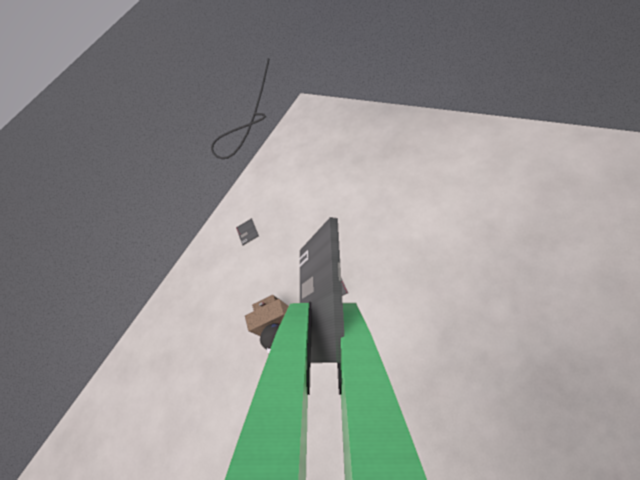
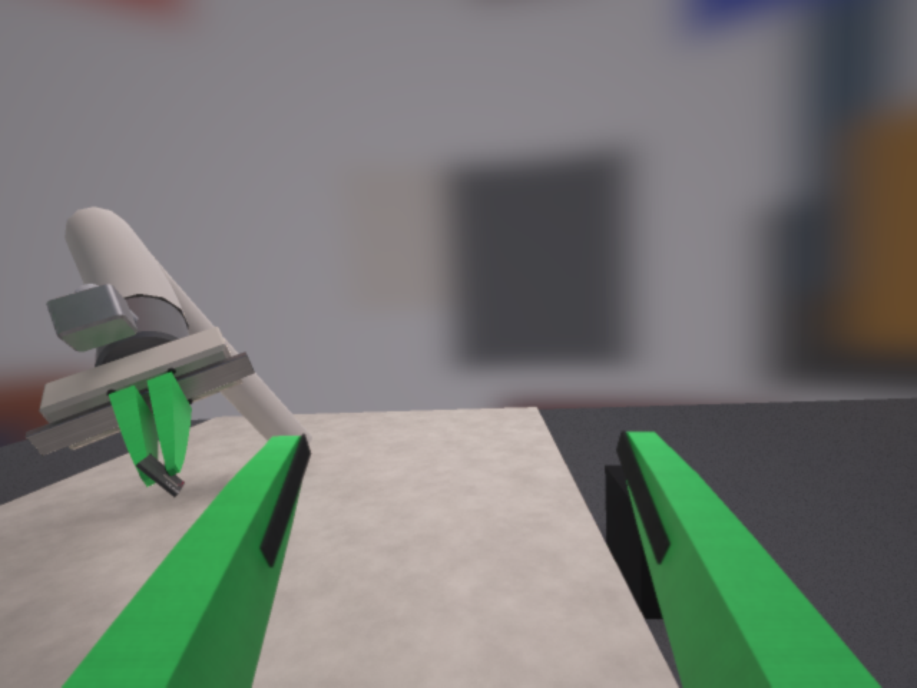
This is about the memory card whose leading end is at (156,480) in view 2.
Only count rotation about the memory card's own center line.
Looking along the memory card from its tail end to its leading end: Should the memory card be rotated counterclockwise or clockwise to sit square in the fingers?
Counterclockwise
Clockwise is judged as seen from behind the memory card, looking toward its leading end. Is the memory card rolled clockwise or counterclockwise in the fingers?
Clockwise
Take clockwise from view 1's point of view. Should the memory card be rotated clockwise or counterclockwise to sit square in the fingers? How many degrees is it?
Counterclockwise, 21 deg
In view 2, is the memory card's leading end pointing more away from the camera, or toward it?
Toward
